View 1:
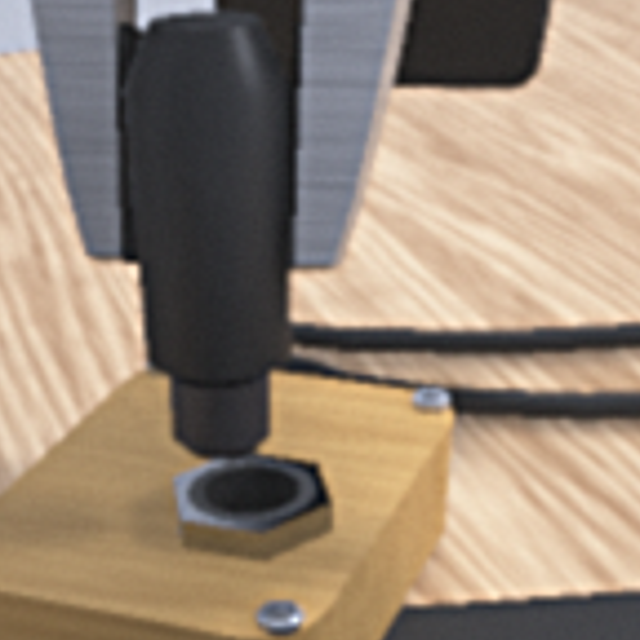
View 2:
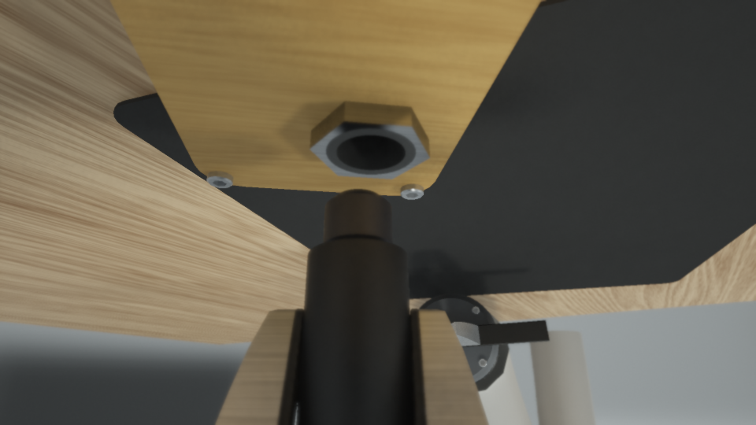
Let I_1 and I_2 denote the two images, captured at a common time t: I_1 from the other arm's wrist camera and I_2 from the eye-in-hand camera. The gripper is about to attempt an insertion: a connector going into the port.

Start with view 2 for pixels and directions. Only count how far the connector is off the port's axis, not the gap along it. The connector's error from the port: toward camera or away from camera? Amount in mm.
Away from camera, 4.9 mm.
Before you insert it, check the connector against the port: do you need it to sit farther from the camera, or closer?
Closer
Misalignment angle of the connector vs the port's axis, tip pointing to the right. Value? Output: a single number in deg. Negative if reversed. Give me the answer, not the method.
0
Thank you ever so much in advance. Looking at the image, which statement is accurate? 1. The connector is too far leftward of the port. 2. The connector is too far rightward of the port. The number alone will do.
1
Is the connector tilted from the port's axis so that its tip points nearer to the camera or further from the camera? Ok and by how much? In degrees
Further, 3°
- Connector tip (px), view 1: (222, 446)
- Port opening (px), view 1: (251, 490)
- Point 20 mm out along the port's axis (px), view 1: (244, 366)
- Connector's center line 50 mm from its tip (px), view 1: (206, 63)
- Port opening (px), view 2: (371, 153)
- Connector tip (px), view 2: (358, 200)
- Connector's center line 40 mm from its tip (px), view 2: (356, 387)
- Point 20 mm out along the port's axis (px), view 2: (370, 236)
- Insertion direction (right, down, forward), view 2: [0.00, -0.92, 0.39]
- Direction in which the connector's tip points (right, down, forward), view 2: [-0.01, -0.90, 0.44]
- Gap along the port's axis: 9.5 mm
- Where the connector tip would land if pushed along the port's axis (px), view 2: (359, 163)
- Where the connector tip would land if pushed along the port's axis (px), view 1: (226, 503)
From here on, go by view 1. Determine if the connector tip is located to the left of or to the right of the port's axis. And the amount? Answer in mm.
Left, 4.1 mm
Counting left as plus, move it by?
-4.1 mm
